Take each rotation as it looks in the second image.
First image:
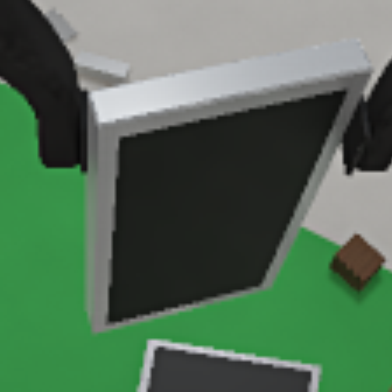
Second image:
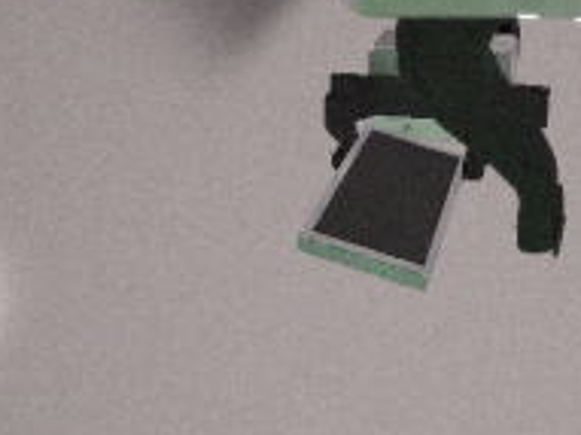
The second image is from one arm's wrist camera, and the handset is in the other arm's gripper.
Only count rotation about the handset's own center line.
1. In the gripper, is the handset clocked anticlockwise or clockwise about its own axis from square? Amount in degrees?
Clockwise, 15°

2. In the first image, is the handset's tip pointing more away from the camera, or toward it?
Away
